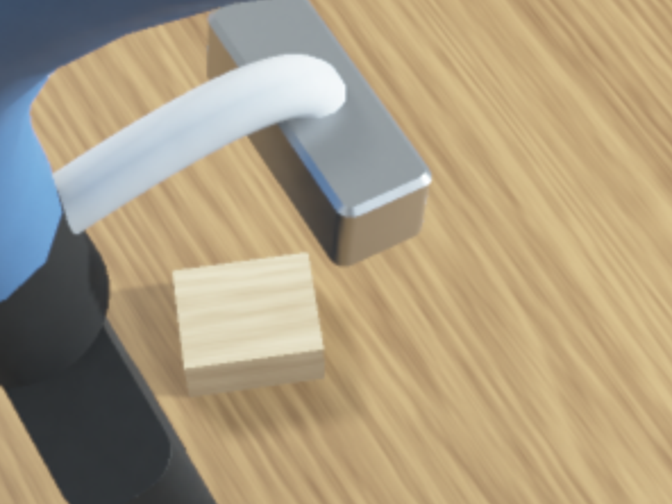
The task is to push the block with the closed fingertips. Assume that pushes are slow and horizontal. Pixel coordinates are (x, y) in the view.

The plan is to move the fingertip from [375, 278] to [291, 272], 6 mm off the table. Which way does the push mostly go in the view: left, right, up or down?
left

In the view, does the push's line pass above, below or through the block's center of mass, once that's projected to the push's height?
Above it

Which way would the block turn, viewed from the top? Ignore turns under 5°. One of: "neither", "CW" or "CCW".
CCW
